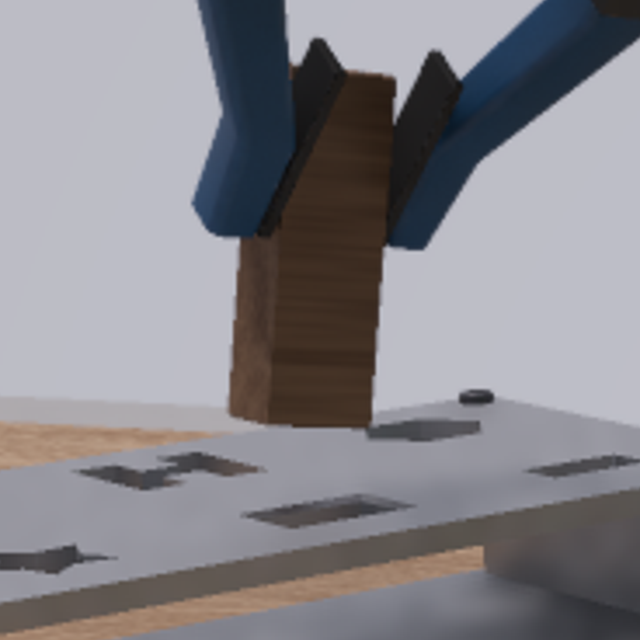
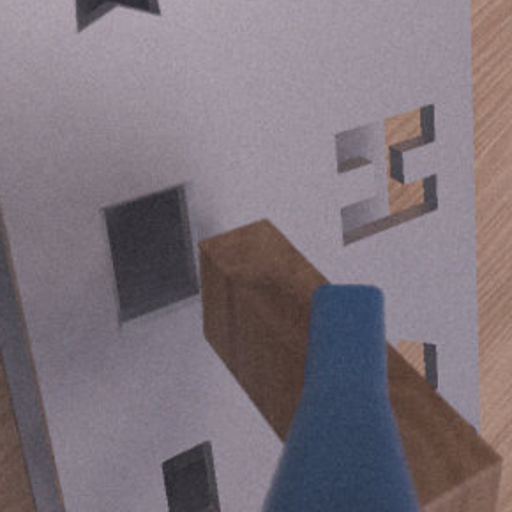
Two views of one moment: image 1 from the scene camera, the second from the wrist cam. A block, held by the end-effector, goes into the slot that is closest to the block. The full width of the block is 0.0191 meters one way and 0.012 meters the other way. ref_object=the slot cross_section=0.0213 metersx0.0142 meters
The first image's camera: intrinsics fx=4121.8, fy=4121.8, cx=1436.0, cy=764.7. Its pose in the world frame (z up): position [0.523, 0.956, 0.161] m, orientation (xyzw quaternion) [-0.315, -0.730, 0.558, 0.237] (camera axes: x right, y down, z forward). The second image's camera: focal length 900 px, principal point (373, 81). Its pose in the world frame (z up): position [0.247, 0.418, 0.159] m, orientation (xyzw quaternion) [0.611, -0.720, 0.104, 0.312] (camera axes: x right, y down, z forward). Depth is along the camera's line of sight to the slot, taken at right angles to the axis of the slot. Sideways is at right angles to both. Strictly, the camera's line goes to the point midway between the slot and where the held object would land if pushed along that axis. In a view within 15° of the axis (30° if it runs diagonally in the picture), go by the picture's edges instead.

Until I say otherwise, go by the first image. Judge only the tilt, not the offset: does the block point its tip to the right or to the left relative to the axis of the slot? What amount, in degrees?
left, 8.3°

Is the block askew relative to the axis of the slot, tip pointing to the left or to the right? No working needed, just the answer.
left

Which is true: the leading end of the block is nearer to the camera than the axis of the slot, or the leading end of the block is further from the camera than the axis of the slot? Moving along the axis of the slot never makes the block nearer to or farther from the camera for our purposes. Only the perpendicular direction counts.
further

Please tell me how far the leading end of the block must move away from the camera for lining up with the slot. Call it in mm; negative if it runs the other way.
-7.0

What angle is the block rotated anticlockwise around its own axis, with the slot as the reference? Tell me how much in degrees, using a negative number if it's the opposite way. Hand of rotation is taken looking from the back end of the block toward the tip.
0.0

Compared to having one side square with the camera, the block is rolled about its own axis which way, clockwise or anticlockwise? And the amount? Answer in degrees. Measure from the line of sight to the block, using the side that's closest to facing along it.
anticlockwise, 31.9°

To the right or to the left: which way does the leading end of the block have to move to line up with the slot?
right

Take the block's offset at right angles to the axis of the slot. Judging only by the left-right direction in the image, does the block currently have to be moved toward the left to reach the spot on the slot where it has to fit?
No

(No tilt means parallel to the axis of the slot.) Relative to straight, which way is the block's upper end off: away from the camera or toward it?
Its upper end is off away from the camera.

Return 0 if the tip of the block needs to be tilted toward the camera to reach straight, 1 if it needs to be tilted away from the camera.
1

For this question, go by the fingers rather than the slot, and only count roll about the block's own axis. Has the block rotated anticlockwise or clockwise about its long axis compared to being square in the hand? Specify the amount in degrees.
0.0°

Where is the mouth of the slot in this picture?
(327, 510)

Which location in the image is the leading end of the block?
(299, 423)

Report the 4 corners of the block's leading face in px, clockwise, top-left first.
(231, 417), (329, 420), (366, 429), (268, 426)

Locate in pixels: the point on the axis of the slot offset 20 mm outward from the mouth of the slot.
(318, 388)

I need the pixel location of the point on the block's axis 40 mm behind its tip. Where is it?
(317, 176)

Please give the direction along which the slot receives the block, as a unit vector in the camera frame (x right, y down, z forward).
[0.01, 0.96, 0.27]

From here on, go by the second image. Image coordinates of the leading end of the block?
(233, 275)

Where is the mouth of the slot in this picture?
(156, 256)

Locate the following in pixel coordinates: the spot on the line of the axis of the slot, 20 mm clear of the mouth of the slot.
(207, 306)

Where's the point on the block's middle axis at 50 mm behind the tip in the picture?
(420, 496)

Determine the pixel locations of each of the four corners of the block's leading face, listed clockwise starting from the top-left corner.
(199, 241), (262, 219), (263, 306), (205, 330)

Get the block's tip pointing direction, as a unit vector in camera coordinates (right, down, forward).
[-0.57, -0.39, 0.72]

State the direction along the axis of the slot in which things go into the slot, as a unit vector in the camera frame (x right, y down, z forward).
[-0.58, -0.23, 0.78]

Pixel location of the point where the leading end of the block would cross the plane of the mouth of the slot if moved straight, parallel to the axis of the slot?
(198, 245)

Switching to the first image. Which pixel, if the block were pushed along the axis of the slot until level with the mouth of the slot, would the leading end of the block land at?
(305, 503)

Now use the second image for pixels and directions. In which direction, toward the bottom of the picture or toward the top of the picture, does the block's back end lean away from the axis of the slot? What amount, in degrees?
down, 5.4°
